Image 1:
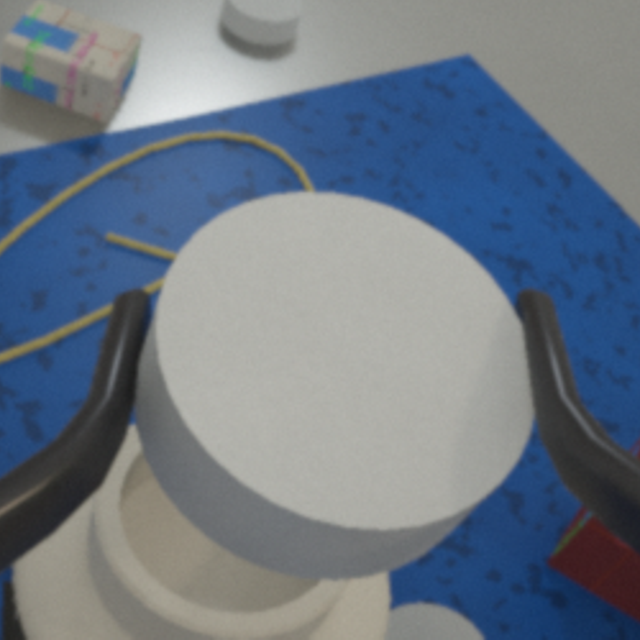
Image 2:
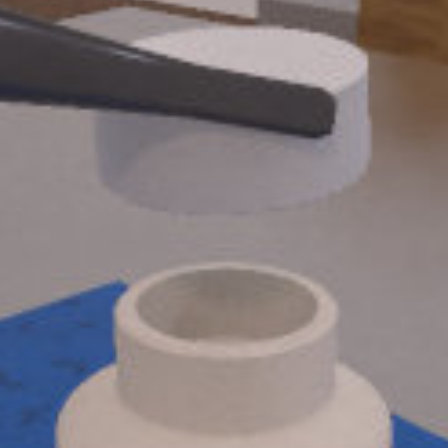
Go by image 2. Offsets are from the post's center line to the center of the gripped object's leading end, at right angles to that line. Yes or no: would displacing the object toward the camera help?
No
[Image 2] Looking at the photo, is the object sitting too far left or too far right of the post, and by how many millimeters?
Too far right, 0.9 mm
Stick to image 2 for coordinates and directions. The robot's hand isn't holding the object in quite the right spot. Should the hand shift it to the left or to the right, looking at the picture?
It should shift it to the left.
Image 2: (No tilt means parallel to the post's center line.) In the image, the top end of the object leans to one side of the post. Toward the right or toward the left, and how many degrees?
Toward the left, 4°
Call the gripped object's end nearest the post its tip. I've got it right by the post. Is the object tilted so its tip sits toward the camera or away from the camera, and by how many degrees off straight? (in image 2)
Tip away from the camera, 3°
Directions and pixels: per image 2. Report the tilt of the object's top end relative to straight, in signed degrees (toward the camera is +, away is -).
+3°
